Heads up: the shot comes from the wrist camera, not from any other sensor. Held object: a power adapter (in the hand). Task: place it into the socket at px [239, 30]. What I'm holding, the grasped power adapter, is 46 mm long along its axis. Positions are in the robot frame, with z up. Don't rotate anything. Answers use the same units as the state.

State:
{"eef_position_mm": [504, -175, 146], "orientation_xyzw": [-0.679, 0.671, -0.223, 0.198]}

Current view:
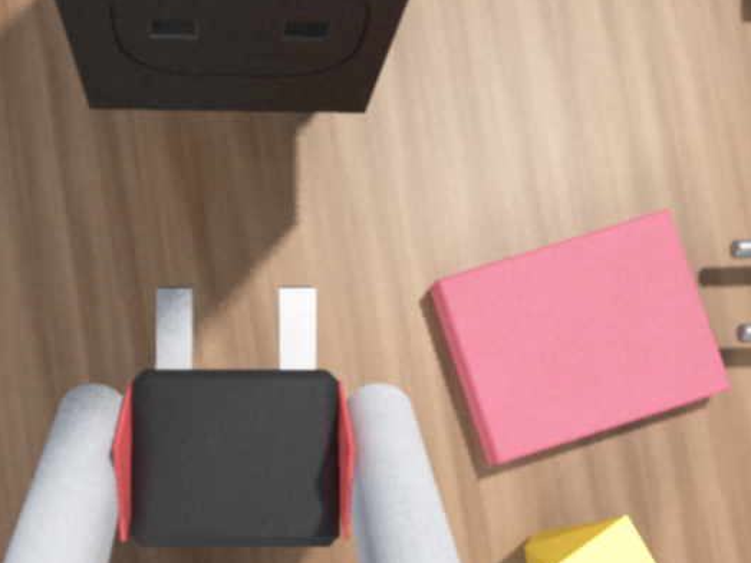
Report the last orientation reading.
[-0.679, 0.671, -0.223, 0.198]

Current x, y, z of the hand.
[504, -175, 146]
